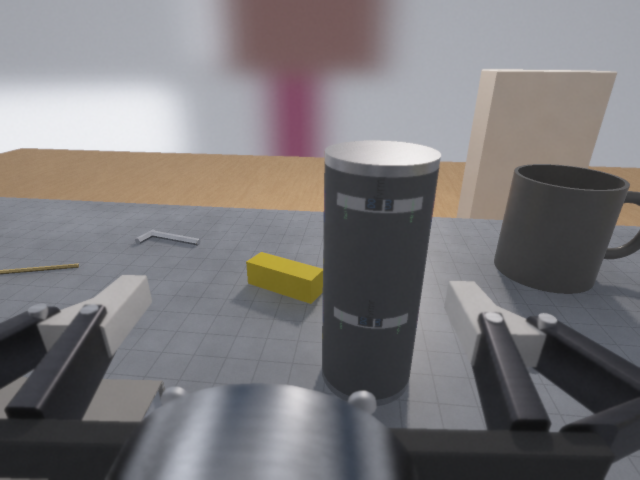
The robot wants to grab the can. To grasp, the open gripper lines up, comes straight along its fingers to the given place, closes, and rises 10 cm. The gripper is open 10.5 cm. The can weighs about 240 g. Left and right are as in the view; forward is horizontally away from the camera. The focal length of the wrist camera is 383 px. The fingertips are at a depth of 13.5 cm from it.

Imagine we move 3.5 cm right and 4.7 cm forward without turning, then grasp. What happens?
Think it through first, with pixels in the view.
Open fingertips: [266, 236] and [492, 239]
Their height above the table: 9.7 cm
Way in: clear.
The fingers overlap it by 1.0 cm from their tips.
They meet a corner or a slope.
That's too steep for friction to hold.
Answer: It slips out as the fingers close.

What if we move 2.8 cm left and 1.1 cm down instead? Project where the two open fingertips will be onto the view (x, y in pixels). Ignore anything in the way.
[78, 314] and [364, 319]
